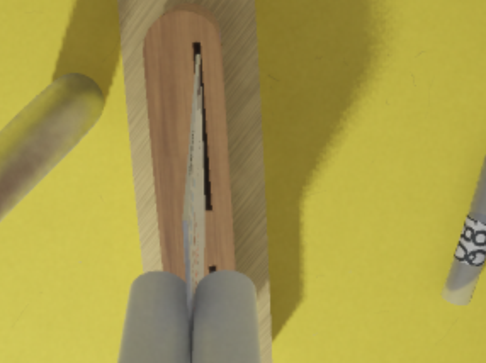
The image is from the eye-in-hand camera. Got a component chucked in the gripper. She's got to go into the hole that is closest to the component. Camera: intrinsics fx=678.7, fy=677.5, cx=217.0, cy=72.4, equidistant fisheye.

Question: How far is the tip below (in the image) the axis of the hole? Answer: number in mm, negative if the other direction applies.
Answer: -0.2
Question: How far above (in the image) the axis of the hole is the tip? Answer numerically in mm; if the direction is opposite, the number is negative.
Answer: 0.2
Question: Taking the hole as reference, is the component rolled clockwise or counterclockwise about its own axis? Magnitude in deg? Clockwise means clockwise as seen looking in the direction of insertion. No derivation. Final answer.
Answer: Clockwise, 3°
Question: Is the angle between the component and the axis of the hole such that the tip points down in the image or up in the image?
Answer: Up
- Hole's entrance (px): [202, 128]
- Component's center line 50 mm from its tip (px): [196, 235]
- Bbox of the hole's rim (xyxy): [192, 41, 212, 210]
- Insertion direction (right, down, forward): [0.00, -0.15, 0.99]
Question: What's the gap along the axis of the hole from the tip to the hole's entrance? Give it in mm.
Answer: Unclear when looking along the axis: about 8 to 30 mm. A look from the side would settle it.
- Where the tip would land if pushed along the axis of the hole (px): [202, 128]
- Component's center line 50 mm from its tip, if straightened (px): [196, 197]
